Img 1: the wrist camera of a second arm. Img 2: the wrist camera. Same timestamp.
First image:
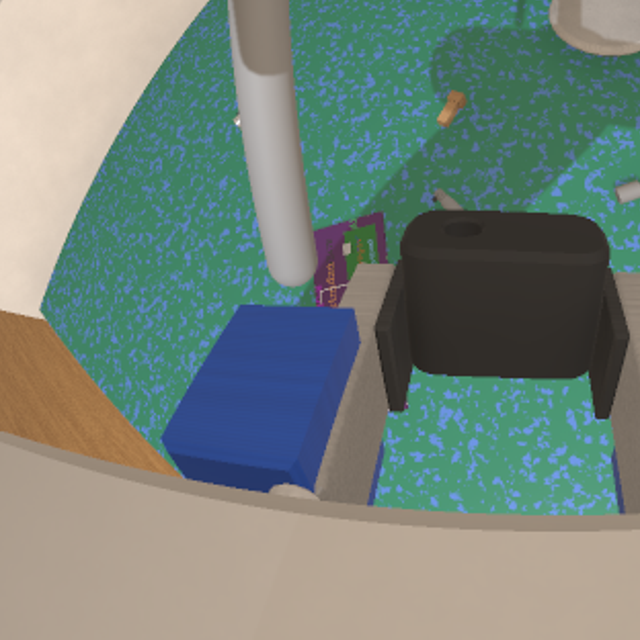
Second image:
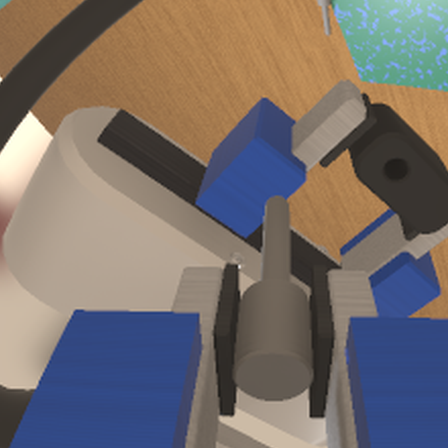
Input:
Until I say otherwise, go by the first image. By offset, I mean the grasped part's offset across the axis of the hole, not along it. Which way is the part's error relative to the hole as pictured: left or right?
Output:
Left
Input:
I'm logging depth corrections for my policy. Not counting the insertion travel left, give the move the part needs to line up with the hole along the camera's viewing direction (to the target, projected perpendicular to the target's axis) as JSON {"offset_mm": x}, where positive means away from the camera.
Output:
{"offset_mm": 19.1}
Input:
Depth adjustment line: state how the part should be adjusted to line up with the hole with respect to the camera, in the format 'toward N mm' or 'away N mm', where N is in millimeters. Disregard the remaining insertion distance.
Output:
away 19.1 mm
